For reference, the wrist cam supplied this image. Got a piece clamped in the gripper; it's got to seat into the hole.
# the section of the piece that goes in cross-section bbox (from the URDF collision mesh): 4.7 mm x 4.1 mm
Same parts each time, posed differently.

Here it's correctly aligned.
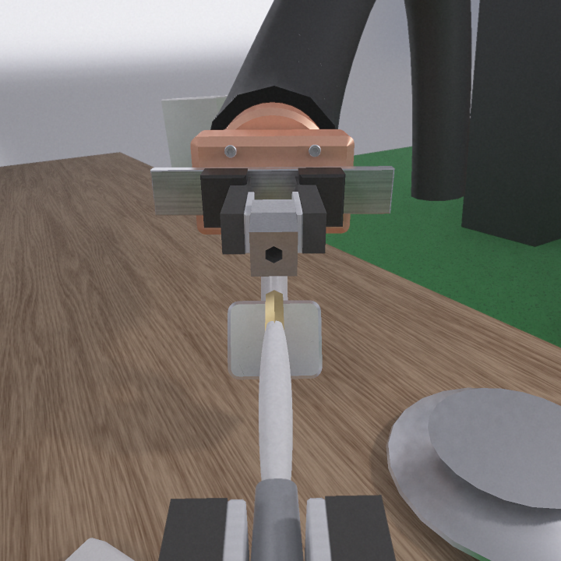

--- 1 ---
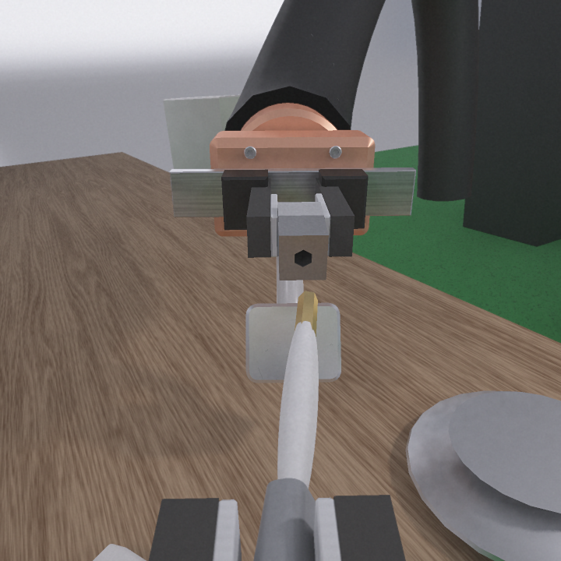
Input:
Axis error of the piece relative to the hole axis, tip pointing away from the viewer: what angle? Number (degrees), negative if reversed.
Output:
1

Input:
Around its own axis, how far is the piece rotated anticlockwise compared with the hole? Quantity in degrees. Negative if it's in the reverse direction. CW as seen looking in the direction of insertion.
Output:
22
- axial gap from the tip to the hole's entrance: 19.5 mm

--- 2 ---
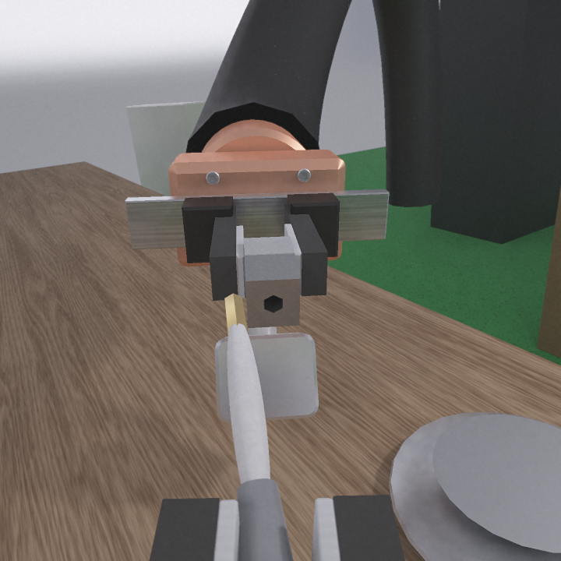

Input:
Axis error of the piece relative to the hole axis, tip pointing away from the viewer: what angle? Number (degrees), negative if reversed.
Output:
0

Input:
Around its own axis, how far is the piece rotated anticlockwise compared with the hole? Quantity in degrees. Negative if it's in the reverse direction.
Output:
0
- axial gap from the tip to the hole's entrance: 2.7 mm

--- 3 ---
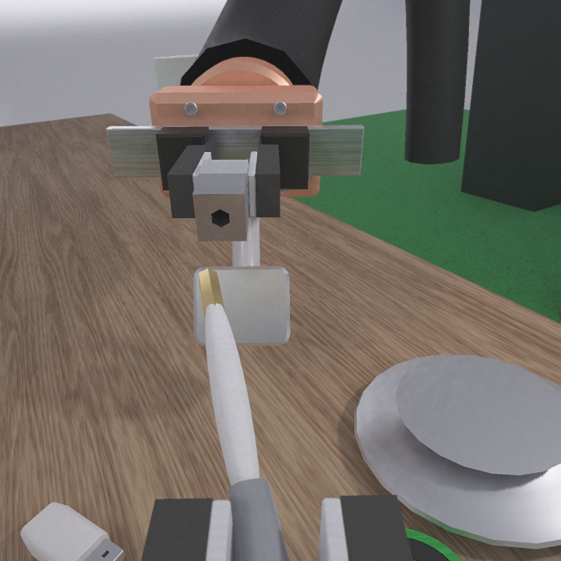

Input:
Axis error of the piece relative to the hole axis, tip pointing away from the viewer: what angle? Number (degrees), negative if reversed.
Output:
0

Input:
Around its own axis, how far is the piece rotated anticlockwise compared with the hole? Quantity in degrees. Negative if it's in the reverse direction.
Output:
-6
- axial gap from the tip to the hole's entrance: 22.7 mm

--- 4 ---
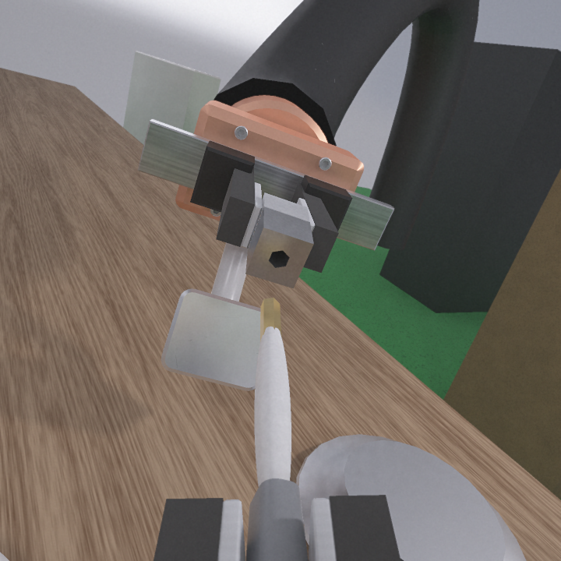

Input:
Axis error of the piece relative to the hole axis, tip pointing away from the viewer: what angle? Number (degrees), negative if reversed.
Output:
2

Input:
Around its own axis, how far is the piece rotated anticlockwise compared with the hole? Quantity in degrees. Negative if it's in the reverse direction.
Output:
0
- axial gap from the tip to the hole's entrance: 10.8 mm
